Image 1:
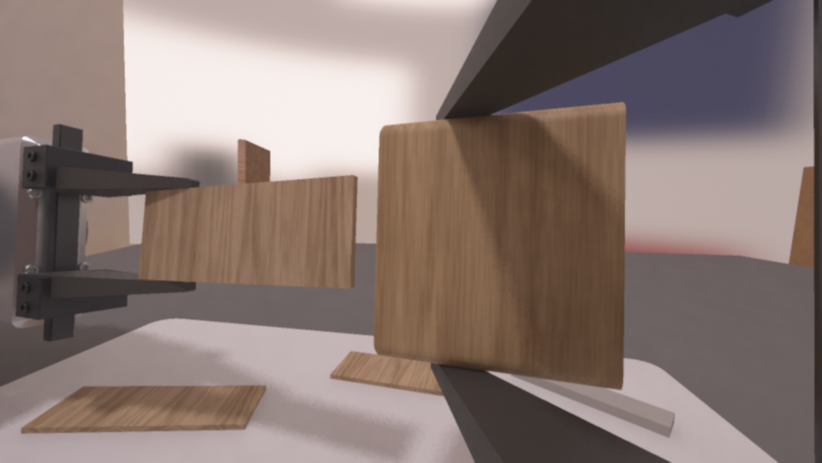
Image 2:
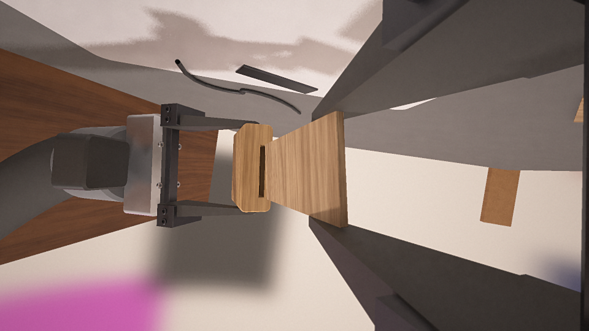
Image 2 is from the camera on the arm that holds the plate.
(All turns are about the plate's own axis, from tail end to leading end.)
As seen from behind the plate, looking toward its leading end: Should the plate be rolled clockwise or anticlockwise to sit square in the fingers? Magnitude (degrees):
clockwise, 3.5°
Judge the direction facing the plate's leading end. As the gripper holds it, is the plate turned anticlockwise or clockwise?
clockwise
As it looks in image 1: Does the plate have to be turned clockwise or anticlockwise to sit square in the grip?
anticlockwise
